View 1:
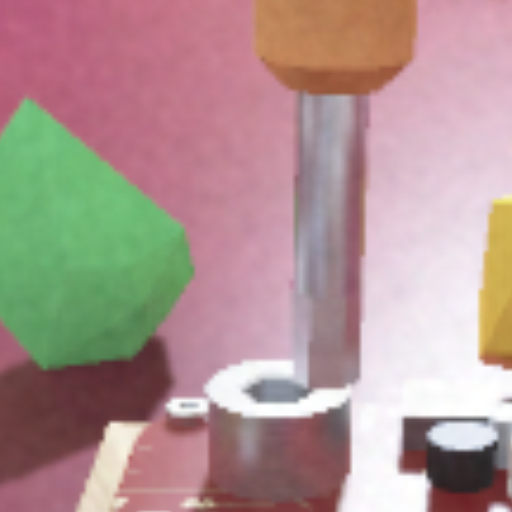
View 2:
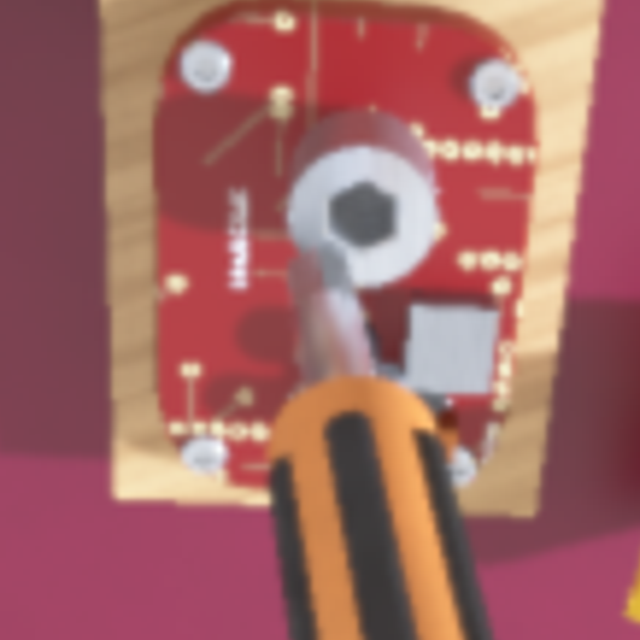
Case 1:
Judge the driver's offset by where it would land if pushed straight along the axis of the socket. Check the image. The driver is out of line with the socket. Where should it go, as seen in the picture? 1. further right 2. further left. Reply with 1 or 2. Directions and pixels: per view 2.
1
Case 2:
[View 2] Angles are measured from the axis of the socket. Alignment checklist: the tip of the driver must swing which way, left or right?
right
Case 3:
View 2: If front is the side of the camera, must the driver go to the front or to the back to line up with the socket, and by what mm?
To the front, 5.0 mm.
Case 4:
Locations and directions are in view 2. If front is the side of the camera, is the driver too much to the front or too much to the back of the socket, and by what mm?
Too much to the back, 5.0 mm.
